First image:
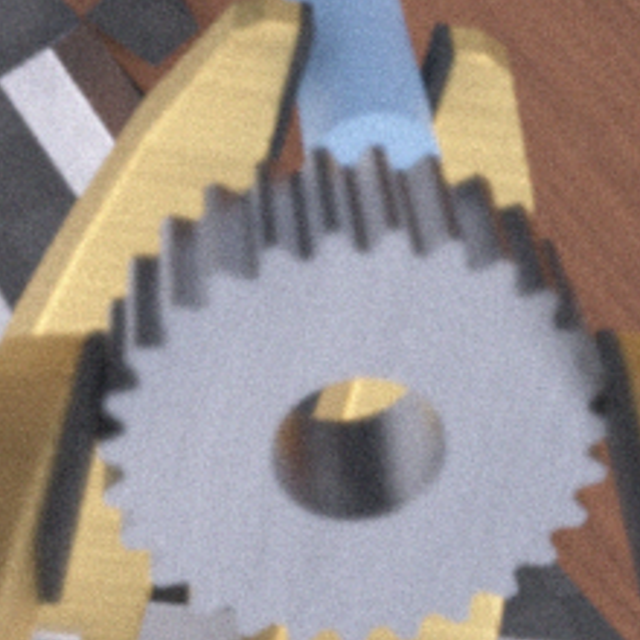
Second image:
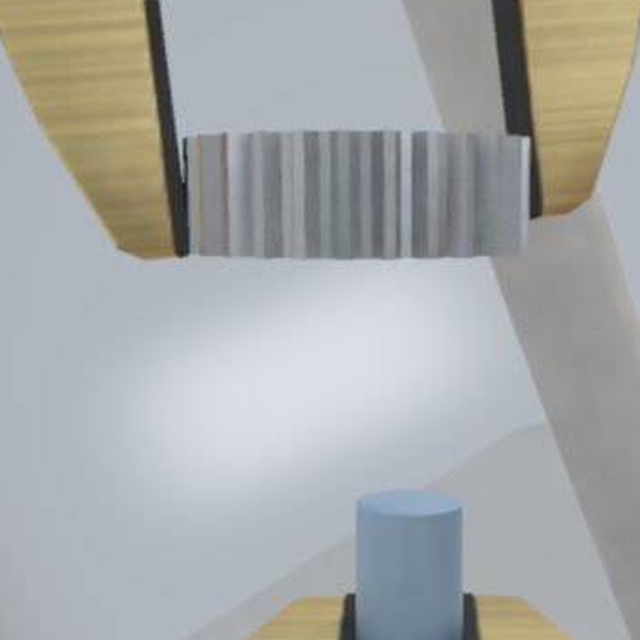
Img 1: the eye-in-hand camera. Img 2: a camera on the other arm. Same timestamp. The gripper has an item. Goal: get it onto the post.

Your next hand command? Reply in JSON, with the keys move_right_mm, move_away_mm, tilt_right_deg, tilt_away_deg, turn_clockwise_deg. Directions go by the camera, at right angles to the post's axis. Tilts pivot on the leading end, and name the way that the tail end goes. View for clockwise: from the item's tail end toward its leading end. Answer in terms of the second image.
{"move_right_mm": 5.8, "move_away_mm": 0.5, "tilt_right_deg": 0, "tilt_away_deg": 0, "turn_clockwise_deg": 0}

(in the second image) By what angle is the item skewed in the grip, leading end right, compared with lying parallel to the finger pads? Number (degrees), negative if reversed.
-5.5
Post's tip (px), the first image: (376, 172)
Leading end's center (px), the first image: (343, 352)
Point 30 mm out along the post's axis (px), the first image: (416, 362)
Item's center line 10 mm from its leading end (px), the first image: (355, 431)
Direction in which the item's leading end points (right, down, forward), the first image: [-0.11, -0.43, 0.90]
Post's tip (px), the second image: (409, 502)
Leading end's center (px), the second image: (358, 251)
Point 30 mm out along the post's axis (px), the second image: (409, 243)
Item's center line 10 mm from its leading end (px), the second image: (357, 161)
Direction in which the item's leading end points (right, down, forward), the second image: [0.00, 0.99, 0.15]
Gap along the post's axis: 29.1 mm
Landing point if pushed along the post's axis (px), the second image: (359, 503)
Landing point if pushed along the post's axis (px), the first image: (315, 169)

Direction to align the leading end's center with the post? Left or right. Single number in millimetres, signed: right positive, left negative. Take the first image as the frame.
5.6

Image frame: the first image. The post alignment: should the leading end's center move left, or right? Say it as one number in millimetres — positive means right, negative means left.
5.6
